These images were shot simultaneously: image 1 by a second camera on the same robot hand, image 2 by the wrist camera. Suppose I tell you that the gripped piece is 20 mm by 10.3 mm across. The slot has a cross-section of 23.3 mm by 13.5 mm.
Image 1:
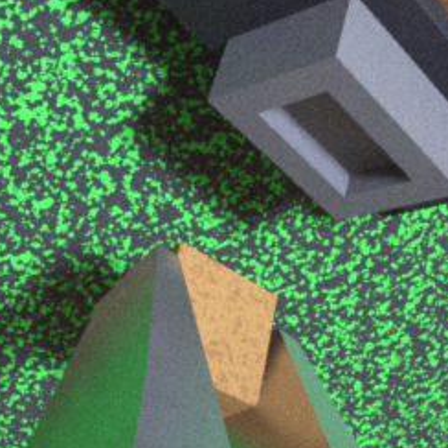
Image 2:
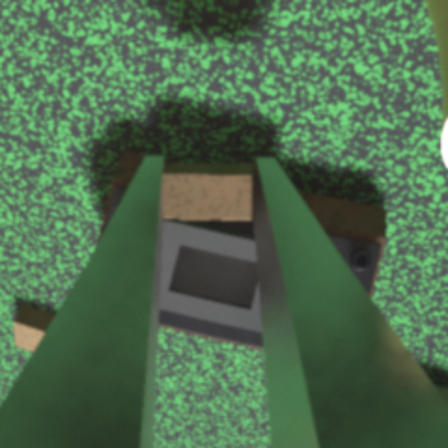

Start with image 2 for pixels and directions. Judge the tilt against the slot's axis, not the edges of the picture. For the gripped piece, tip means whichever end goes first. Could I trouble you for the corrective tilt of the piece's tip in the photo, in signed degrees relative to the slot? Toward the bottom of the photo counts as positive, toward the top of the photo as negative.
+7°

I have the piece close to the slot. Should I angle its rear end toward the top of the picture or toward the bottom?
Top

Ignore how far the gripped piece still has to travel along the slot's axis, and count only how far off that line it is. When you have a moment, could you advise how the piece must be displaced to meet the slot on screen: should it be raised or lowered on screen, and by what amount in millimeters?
Lowered, 27 mm

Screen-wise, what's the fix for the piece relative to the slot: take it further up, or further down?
Take it further down on the screen.

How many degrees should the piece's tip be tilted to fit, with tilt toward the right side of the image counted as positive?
-2°

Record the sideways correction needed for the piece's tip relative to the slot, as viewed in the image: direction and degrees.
Left, 2°

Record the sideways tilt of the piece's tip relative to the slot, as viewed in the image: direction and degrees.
Right, 2°

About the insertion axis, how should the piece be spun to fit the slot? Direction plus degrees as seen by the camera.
CW 12°

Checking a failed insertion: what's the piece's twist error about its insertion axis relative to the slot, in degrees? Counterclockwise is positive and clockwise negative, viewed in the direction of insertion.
12°

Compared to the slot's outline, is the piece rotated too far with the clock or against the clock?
against
